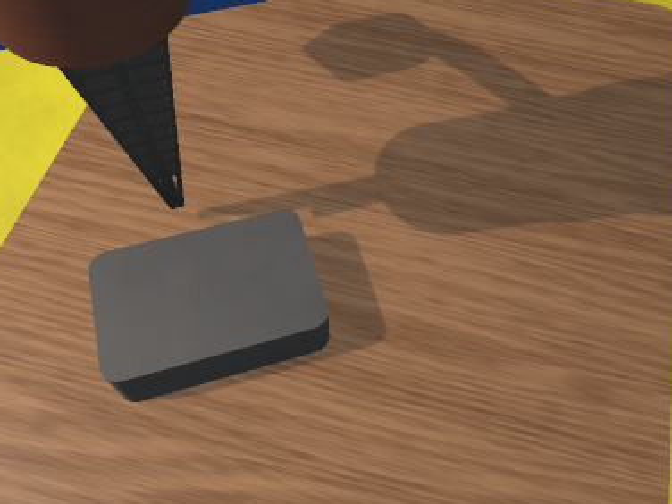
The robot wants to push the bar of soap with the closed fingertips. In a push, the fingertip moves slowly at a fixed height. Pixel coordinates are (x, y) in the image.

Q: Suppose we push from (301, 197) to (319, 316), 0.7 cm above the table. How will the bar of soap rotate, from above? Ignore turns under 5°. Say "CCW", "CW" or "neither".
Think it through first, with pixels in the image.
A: In the image, it goes mostly down.
The center of mass is at (212, 302). Projected to the push's height, it's at (214, 308).
The push's line passes right of the center of mass.
Pushing down, right of the center of mass, turns it clockwise.
Answer: CW
